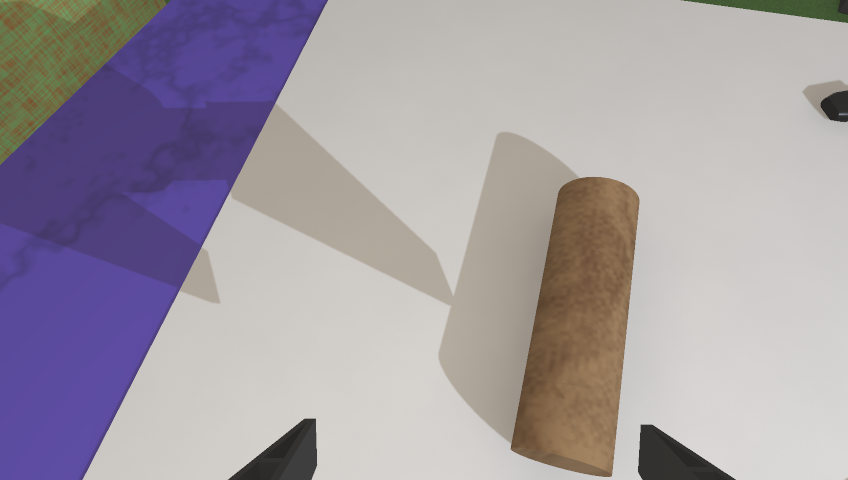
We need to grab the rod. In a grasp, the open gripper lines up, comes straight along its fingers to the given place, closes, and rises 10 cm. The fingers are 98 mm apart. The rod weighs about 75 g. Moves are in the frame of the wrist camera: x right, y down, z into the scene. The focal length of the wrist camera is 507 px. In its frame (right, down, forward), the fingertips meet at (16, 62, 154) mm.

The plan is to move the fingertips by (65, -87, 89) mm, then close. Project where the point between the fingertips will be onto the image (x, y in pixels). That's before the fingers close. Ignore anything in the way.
(591, 189)

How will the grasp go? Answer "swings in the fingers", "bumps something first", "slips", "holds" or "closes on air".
holds
